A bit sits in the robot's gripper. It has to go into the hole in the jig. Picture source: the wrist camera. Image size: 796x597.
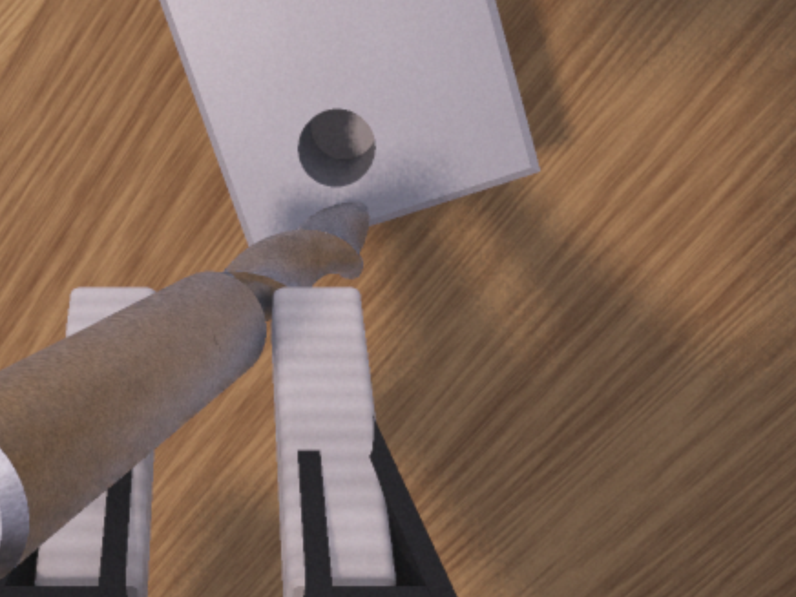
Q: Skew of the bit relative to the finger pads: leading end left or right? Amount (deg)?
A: right, 21°

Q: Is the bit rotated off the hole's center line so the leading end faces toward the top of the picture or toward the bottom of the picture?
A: down

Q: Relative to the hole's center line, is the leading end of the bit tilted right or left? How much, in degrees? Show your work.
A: Leading end at (349, 236)
50 mm back along its center line: (251, 301)
If it were straight, that would be at (331, 336)
The difference has a component of 81.7 px left
At about 8.43 px/mm, that's 81.7 / 8.43 = 9.7 mm
Its tail end leans asin(9.7 / 50) = 11° that way, so its leading end points right
Final answer: right, 11°

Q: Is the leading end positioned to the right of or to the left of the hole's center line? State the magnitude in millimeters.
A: right, 2.9 mm

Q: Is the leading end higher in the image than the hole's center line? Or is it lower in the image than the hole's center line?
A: lower

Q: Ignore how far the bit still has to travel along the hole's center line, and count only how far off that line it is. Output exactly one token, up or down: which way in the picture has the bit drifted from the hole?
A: down

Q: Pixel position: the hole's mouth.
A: (336, 148)

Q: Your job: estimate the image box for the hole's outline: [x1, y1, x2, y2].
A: [297, 108, 375, 187]

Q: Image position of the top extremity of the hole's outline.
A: (338, 108)

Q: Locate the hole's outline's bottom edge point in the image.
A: (334, 187)

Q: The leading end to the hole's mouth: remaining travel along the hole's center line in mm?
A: Unclear from nearly end-on: probably 0 to 13 mm. A look from the side would settle it.
